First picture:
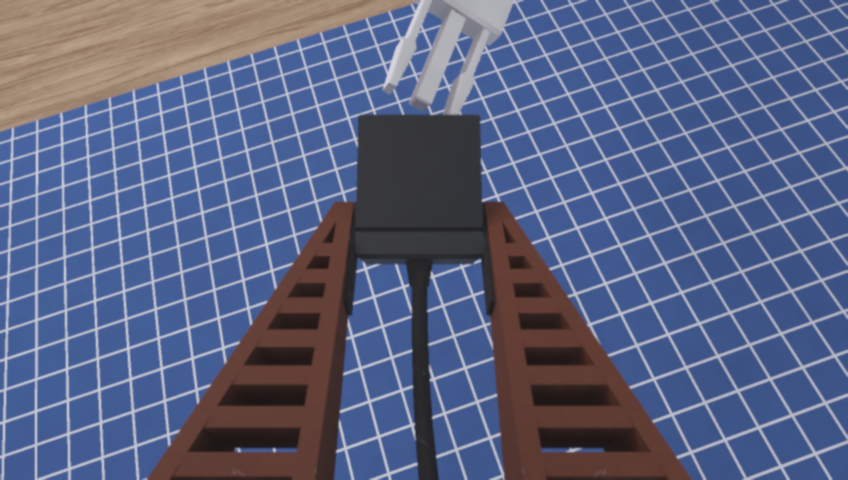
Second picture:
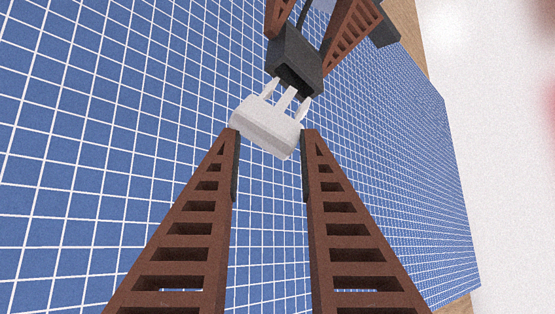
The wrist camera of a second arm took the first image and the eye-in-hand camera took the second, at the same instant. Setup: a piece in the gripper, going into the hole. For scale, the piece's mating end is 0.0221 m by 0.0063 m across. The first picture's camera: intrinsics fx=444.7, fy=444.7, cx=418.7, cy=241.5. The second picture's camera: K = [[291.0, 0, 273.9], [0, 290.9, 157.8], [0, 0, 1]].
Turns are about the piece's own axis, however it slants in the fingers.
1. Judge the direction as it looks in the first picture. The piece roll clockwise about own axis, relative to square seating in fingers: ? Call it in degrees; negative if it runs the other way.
-26
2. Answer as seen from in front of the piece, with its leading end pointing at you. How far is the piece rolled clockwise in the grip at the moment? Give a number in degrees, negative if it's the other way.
-26
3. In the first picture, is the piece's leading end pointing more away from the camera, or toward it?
Toward
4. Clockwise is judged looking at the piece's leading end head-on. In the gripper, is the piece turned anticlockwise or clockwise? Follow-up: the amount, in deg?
26 degrees anticlockwise
